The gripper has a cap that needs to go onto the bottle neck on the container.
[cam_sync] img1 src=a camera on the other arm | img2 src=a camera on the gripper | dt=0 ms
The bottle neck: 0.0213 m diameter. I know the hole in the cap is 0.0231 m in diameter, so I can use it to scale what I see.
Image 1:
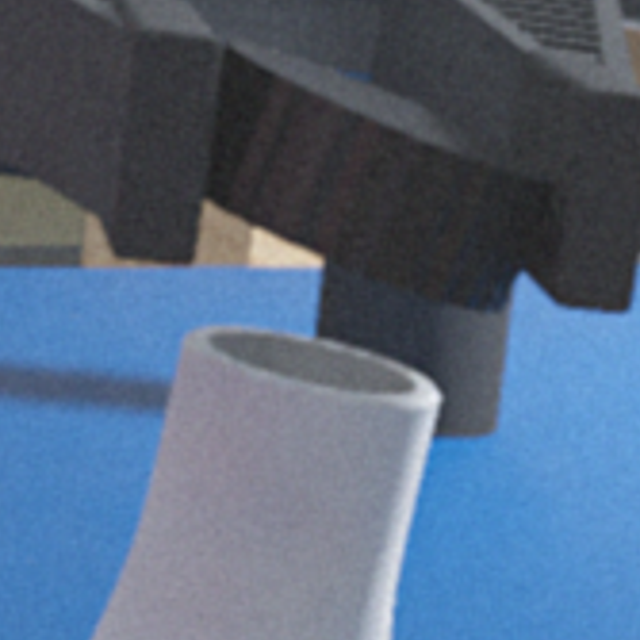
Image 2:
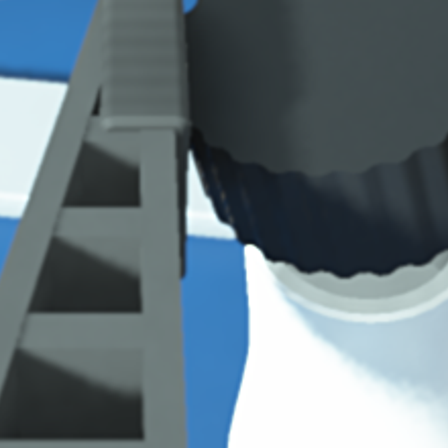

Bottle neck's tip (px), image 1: (313, 362)
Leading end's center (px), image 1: (340, 240)
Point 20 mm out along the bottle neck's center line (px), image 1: (369, 126)
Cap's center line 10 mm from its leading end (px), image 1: (387, 128)
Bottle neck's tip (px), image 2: (361, 217)
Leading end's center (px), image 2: (360, 136)
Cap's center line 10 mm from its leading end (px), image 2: (339, 51)
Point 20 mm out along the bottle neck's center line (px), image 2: (357, 50)
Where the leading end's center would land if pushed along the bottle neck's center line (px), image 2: (362, 219)
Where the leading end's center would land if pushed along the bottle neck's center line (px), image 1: (312, 361)
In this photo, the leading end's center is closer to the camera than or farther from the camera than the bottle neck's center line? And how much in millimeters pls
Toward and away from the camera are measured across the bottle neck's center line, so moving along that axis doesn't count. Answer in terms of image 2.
Closer, 0.3 mm
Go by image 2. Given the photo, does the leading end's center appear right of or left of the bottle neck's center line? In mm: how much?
Right, 0.1 mm
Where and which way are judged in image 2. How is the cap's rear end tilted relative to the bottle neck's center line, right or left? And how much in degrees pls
Left, 9°
